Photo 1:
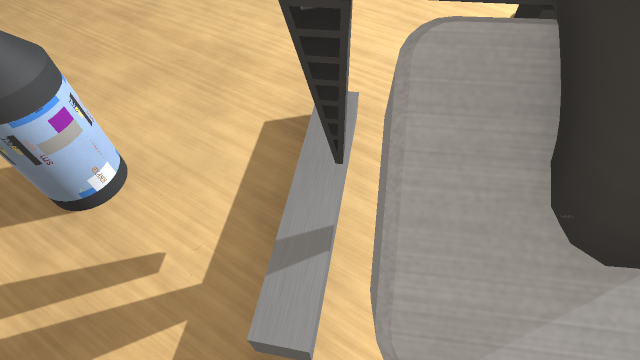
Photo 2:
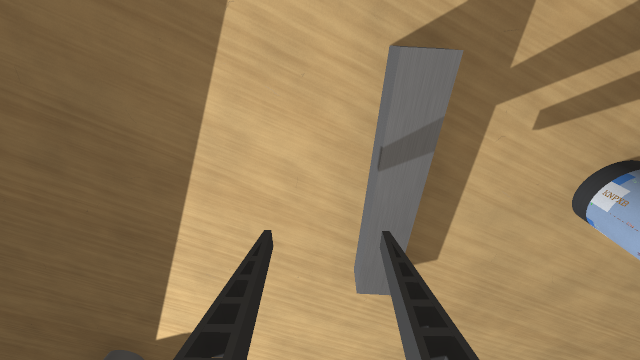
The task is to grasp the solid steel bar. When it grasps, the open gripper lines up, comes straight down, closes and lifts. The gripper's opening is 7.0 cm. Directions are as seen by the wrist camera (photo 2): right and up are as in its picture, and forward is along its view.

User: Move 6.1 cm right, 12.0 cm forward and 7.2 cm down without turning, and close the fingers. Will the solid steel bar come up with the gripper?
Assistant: No

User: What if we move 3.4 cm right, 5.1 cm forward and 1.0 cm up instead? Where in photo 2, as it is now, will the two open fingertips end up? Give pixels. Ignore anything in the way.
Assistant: [323, 213] and [406, 213]

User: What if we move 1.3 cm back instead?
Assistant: [268, 243] and [386, 244]

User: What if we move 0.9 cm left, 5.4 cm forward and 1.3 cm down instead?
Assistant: [273, 239] and [355, 240]

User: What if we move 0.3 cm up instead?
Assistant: [272, 233] and [380, 234]
